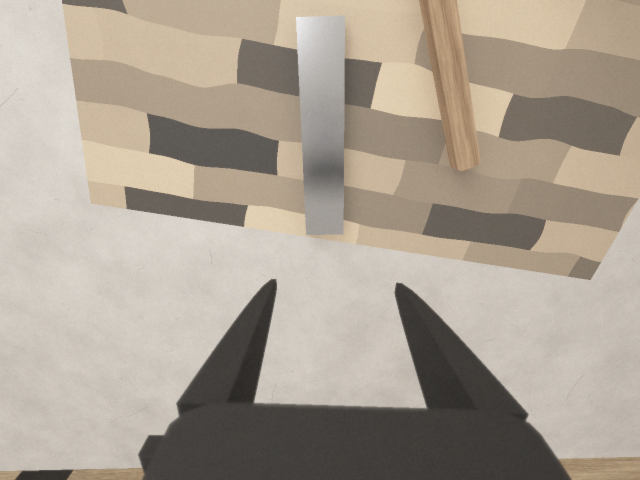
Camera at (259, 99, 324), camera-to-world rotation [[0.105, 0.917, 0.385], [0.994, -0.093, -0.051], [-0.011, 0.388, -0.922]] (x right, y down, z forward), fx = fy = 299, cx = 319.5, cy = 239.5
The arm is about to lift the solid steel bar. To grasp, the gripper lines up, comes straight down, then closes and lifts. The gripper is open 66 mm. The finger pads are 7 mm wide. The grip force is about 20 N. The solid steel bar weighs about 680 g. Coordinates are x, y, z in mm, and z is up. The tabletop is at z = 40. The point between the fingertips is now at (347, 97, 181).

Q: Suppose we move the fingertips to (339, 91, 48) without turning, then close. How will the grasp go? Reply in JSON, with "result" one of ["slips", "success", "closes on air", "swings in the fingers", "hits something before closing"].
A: {"result": "swings in the fingers"}

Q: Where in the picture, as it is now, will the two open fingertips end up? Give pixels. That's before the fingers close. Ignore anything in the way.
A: (288, 204) and (357, 206)

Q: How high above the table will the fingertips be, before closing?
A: 8 mm

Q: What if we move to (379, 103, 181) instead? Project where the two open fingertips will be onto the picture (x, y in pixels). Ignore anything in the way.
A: (294, 328) and (405, 331)

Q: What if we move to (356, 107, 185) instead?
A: (296, 300) and (415, 304)
